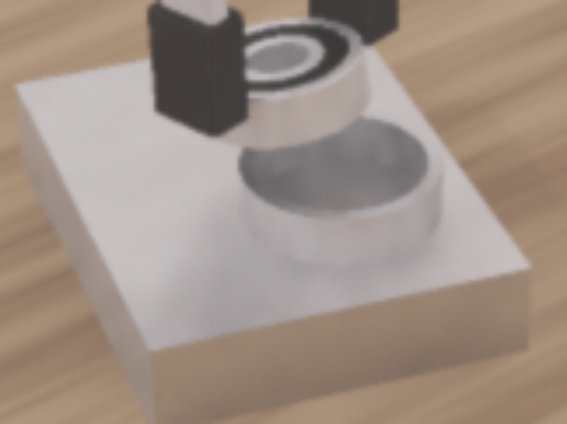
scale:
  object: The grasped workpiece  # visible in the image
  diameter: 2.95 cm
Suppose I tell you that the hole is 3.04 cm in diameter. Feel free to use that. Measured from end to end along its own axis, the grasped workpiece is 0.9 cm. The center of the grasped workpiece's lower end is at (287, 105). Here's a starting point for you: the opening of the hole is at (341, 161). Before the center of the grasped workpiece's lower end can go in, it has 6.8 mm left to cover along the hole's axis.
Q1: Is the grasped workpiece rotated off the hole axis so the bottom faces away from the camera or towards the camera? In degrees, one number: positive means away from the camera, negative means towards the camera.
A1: -4
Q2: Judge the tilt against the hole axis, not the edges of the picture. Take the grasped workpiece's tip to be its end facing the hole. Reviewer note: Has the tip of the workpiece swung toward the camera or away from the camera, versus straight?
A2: The tip has swung 4° toward the camera.
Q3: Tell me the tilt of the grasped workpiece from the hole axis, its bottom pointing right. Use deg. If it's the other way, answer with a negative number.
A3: 9
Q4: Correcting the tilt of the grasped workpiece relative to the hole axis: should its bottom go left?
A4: Yes
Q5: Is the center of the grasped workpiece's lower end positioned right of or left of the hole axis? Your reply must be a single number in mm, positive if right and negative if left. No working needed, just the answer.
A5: -9
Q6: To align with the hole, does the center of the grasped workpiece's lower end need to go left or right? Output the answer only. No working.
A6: Right
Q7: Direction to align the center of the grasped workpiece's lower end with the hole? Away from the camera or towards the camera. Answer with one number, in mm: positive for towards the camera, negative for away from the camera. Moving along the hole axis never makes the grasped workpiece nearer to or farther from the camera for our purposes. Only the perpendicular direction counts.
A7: 8
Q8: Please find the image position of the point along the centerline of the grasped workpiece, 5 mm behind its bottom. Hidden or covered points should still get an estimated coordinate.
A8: (282, 80)
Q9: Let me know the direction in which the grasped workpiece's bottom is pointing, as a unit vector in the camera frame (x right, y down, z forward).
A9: [0.14, 0.83, 0.54]
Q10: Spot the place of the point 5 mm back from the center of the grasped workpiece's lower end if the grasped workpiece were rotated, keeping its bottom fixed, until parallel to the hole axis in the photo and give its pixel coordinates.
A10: (286, 80)
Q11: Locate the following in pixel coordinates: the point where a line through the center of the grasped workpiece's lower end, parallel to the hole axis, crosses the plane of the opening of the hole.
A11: (288, 138)
